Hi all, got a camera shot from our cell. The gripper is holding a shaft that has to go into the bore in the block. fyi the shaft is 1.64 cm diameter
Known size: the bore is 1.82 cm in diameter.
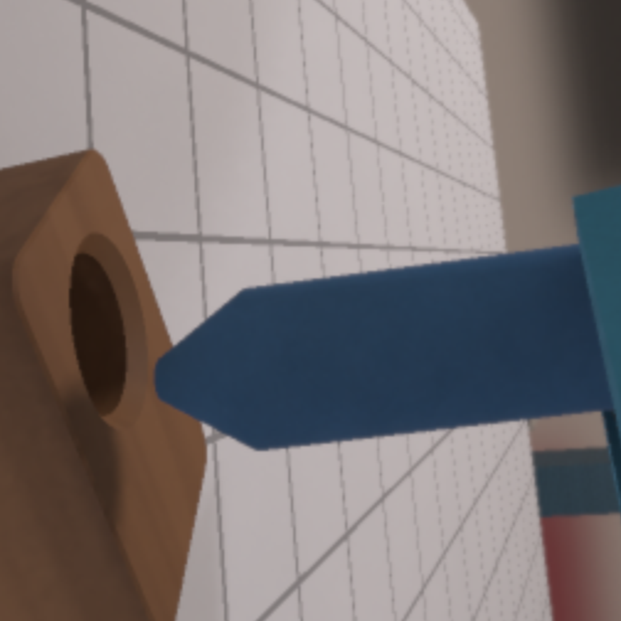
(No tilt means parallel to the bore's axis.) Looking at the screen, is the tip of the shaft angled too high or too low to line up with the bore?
Too high
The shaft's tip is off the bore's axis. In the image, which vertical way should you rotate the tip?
Down
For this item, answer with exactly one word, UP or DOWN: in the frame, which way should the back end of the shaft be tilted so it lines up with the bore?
UP
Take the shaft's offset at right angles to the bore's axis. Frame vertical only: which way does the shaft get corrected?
Toward the top
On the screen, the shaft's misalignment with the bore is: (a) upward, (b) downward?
(b) downward
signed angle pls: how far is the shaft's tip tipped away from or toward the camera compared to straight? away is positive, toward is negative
+1.8°
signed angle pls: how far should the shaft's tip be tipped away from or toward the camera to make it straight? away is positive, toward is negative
-1.8°
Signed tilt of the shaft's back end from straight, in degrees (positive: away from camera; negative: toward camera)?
-1.8°
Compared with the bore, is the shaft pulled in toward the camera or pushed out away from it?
Pulled in
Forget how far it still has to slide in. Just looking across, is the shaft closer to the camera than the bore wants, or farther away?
closer
